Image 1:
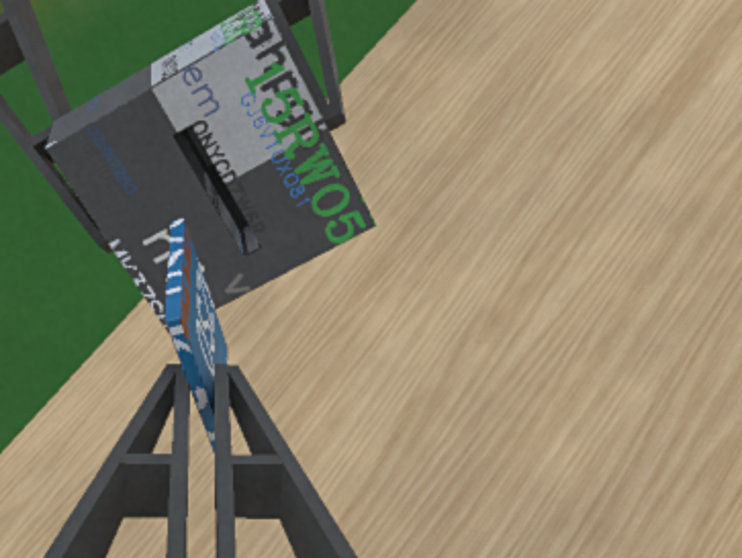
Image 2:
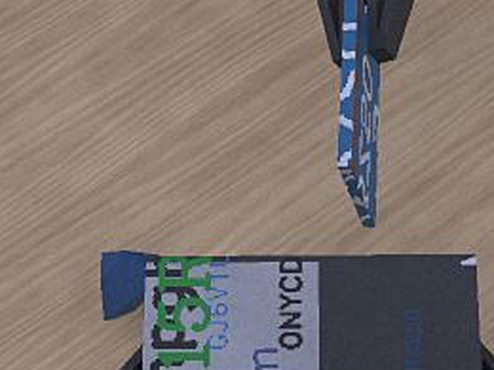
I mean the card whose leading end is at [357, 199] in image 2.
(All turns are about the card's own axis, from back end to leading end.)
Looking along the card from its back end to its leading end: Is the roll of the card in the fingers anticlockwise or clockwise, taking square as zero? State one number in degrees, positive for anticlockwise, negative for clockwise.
17
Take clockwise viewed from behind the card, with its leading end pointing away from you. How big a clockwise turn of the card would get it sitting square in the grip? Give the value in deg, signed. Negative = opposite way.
17
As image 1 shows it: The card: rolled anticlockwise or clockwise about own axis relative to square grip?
Anticlockwise
